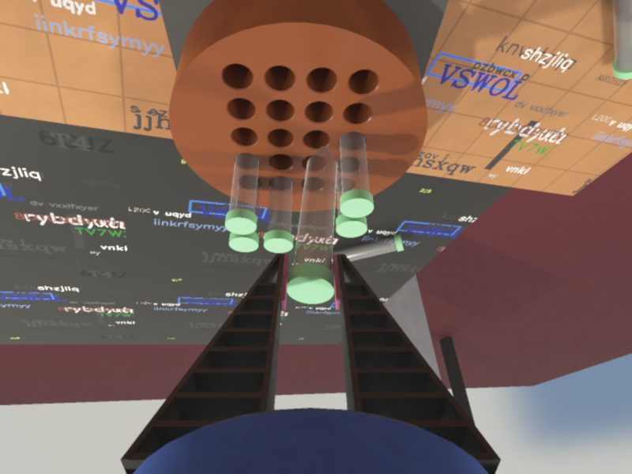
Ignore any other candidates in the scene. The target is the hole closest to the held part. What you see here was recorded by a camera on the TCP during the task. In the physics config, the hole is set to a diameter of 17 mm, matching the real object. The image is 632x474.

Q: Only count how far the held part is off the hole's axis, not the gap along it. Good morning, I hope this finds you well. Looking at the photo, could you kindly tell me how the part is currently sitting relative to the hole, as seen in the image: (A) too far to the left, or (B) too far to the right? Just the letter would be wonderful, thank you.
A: B

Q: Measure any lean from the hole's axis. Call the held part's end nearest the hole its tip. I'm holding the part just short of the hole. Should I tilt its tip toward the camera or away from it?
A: Toward the camera.

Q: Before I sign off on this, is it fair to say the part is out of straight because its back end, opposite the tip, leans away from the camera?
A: No

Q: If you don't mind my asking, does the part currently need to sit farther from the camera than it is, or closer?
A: farther

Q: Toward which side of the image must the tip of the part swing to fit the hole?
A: Left
